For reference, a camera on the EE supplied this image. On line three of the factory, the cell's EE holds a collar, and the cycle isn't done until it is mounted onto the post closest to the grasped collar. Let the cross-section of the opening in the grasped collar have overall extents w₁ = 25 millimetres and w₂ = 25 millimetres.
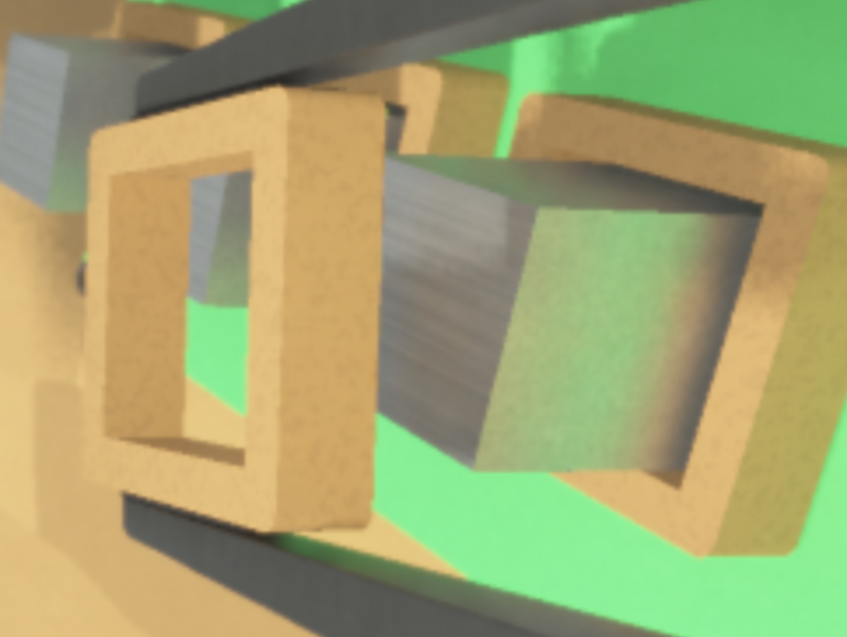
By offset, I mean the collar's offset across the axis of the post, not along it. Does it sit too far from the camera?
Yes.
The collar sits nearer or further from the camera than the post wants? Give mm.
Further, 3 mm.
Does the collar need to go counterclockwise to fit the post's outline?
No
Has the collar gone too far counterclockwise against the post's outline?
Yes
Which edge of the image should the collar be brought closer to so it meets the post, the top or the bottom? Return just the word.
top
